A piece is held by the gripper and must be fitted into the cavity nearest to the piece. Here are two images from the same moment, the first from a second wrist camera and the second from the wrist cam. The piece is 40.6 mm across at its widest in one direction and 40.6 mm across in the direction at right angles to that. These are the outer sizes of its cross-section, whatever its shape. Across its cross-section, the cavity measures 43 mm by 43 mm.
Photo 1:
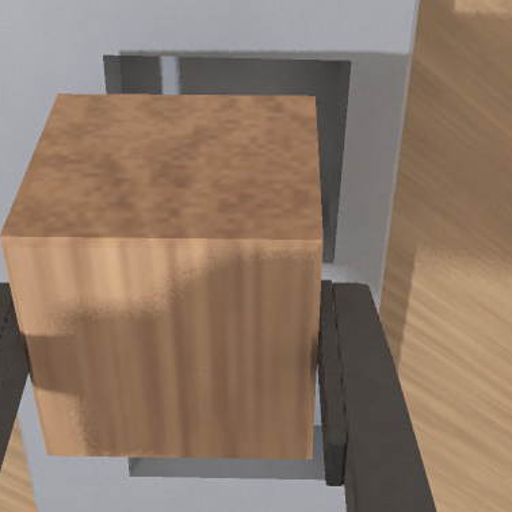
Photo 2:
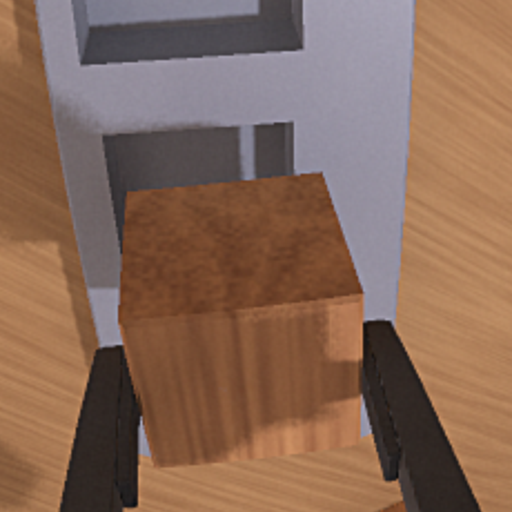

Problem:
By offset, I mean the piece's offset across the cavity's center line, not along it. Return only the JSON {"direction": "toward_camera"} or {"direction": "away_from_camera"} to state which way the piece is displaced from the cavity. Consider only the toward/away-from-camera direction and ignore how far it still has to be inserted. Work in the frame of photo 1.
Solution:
{"direction": "toward_camera"}
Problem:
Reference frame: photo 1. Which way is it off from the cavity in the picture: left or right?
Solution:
Left
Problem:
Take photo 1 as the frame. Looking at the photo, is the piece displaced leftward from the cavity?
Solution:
Yes
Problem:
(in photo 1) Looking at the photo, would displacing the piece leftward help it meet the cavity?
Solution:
No
